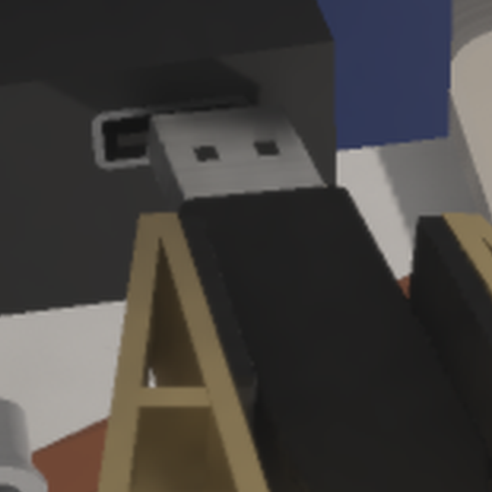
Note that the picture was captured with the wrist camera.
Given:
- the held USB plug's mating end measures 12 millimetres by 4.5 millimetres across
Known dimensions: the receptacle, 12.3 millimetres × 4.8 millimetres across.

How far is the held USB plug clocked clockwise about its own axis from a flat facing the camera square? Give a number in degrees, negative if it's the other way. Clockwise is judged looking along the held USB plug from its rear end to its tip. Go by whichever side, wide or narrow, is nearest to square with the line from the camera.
24.7
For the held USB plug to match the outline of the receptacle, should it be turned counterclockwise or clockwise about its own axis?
counterclockwise
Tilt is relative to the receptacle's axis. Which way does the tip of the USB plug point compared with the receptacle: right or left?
Left
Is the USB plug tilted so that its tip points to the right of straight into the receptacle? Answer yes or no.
no
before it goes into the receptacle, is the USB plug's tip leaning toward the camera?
yes
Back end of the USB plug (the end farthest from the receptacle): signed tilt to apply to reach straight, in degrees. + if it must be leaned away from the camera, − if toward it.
-3.2°
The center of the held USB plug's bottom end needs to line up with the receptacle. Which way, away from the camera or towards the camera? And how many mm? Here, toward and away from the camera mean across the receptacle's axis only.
away, 0.8 mm
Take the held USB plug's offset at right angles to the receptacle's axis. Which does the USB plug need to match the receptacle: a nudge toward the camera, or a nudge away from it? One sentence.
It needs a nudge away from the camera.
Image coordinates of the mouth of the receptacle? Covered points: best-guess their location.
[171, 132]
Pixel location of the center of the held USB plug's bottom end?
[213, 127]
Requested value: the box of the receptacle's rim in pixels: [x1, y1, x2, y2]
[100, 102, 241, 162]
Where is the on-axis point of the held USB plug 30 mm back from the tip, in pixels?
[338, 397]
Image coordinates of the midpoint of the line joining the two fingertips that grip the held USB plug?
[302, 279]
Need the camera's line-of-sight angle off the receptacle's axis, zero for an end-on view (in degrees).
40.3°
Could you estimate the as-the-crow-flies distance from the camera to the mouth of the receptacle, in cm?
14.5 cm
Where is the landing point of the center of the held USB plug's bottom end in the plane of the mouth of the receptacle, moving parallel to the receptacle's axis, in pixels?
[209, 115]
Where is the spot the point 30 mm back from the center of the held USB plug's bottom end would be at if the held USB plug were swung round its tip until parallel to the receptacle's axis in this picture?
[294, 393]
